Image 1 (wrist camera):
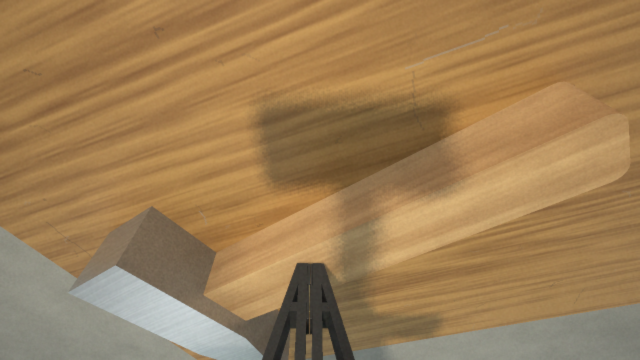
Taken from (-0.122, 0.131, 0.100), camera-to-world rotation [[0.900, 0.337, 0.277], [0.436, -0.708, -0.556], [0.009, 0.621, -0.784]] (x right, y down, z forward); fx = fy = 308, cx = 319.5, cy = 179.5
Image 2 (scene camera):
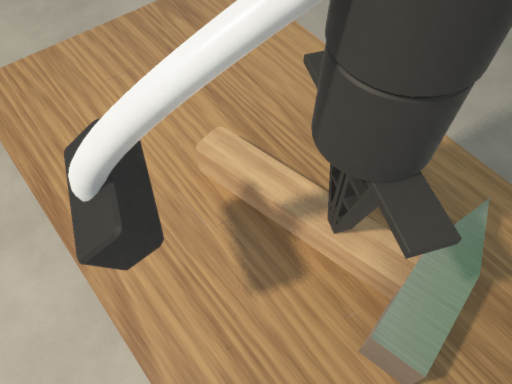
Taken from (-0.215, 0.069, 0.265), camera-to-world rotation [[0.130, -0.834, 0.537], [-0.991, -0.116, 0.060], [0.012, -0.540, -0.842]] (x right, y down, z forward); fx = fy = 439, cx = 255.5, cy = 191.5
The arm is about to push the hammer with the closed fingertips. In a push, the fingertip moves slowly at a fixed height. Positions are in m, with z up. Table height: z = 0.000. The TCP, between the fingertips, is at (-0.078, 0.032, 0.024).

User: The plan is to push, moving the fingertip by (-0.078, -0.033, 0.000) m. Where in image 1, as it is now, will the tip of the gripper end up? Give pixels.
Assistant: (98, 266)

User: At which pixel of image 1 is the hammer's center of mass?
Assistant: (212, 294)

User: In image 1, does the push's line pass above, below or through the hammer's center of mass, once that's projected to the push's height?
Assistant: Above it

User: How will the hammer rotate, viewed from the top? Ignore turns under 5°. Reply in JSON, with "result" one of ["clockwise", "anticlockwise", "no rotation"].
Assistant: {"result": "anticlockwise"}

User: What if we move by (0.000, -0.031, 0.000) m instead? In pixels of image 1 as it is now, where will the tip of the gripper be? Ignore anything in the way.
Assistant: (282, 307)
